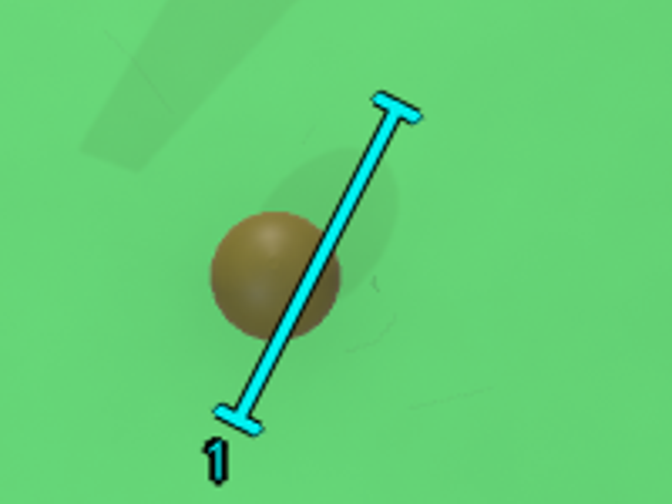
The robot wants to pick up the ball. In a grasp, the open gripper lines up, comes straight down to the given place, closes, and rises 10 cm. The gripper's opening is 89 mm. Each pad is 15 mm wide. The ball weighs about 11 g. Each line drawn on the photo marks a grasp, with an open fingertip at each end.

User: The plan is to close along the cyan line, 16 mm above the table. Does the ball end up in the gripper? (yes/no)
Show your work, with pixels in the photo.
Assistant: Open fingertips: [238, 420] and [397, 107]
Way in: clear.
The fingers overlap it by 16 mm from their tips.
Width at the pads: 31 mm
Once gripped, the pads press on it about 10° from head-on.
Weight: about 11 g
Center of mass: [275, 276], 8 mm horizontally from the middle of where it's gripped
The pads can hold that.
Answer: yes
